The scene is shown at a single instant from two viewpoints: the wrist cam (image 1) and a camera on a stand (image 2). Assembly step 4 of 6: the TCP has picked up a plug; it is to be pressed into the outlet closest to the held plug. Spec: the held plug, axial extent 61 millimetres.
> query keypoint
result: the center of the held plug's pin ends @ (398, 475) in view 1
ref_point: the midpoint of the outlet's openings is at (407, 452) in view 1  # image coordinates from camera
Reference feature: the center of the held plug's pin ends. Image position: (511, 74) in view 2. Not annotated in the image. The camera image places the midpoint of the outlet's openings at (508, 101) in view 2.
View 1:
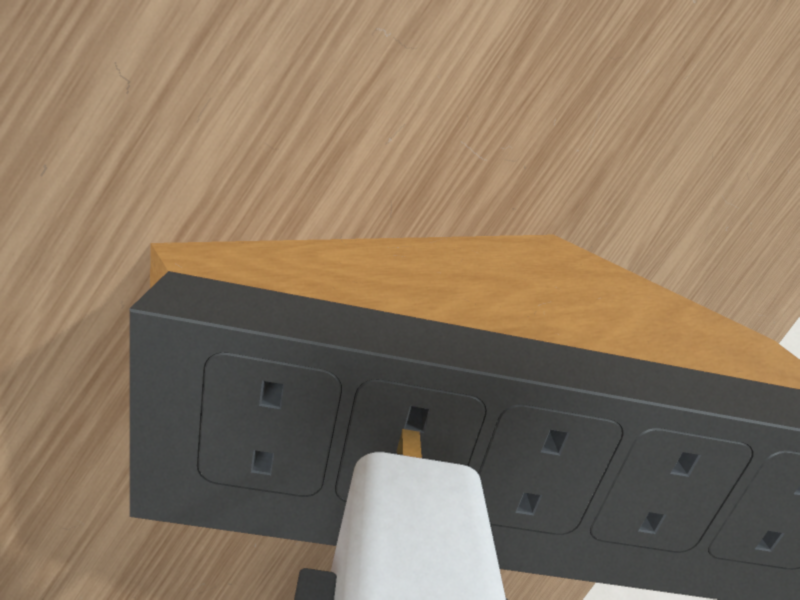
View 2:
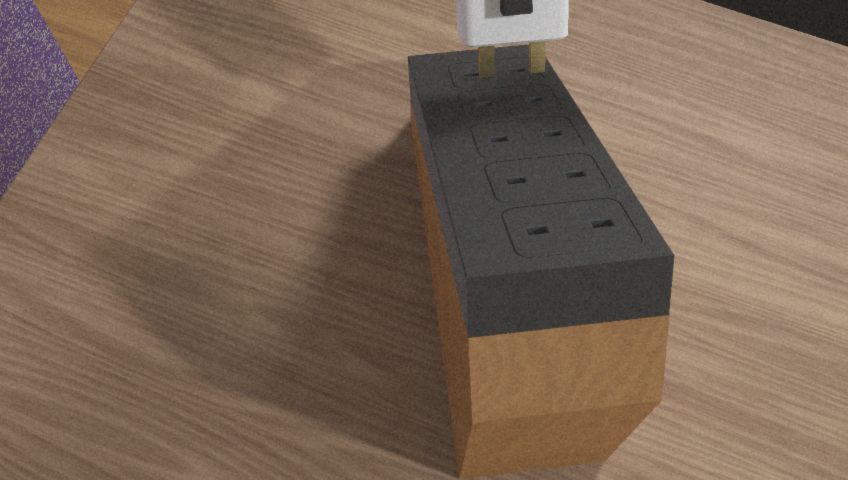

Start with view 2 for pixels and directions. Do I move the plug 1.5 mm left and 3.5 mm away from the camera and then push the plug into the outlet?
No. That move goes the wrong way. Move the plug 1.5 mm left and 3.5 mm towards the camera. Then push it straight in.
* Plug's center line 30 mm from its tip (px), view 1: (400, 589)
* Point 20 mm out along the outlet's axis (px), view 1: (410, 513)
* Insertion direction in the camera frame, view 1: [-0.01, -0.42, 0.91]
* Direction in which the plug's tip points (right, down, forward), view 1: [-0.02, -0.42, 0.91]
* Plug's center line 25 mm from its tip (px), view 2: (511, 17)
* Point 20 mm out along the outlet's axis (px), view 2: (508, 57)
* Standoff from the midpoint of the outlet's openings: 11.1 mm
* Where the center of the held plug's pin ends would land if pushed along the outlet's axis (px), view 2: (512, 98)
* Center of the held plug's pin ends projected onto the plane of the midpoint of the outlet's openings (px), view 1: (397, 444)
